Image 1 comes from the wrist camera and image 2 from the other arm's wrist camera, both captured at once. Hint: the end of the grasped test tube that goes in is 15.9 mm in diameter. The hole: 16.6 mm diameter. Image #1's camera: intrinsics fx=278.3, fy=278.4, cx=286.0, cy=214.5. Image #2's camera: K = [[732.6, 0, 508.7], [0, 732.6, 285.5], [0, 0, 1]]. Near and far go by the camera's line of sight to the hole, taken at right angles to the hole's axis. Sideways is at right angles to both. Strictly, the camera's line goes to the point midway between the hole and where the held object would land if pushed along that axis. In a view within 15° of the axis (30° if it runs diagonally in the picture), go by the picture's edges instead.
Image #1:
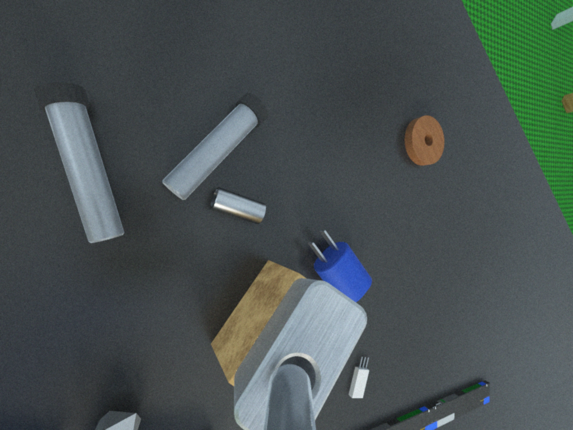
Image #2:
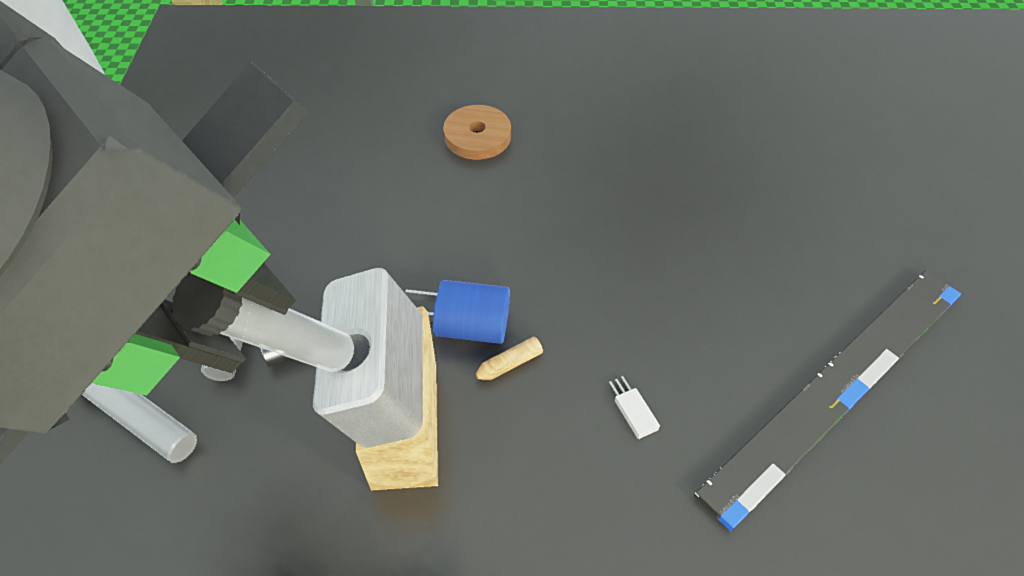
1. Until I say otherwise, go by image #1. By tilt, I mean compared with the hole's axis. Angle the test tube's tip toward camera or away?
away
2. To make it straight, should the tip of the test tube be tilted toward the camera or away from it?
The tip should be tilted 4° away from the camera.
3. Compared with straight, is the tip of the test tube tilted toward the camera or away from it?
The tip is tilted 4° toward the camera.
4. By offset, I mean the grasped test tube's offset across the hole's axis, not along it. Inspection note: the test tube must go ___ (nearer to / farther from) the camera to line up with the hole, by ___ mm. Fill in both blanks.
Farther from, 1.8 mm
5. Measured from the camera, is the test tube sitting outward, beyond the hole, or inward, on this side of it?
Inward
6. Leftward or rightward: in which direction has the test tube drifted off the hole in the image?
Leftward
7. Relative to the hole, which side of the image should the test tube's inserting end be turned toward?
Left
